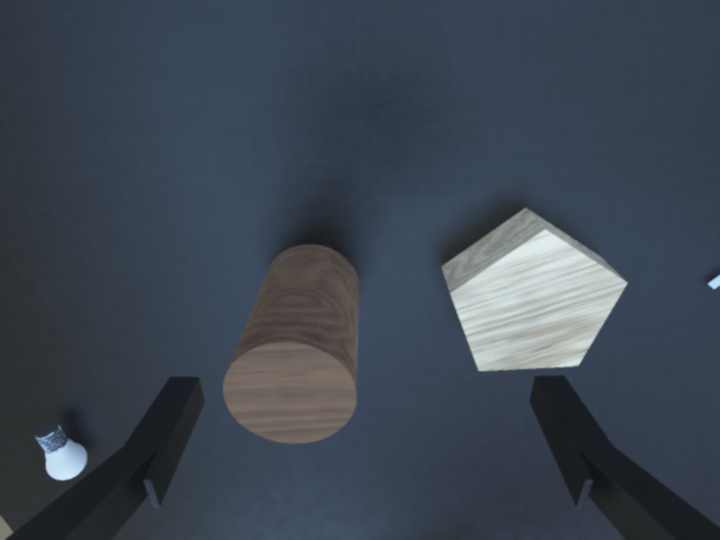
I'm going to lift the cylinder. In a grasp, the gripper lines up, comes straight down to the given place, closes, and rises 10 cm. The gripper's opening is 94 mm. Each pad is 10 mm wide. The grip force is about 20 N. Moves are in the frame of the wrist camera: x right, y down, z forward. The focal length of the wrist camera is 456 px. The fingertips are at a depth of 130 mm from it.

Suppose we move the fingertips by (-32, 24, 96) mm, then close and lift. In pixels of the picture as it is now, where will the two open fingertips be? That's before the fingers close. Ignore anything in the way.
(205, 386) and (394, 385)

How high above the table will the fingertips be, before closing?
48 mm

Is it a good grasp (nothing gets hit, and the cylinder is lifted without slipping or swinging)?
No

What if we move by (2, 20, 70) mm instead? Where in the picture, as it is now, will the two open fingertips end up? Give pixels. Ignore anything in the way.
(262, 392) and (476, 391)

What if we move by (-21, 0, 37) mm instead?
(179, 362) and (435, 362)

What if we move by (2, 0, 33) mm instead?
(239, 365) and (503, 364)
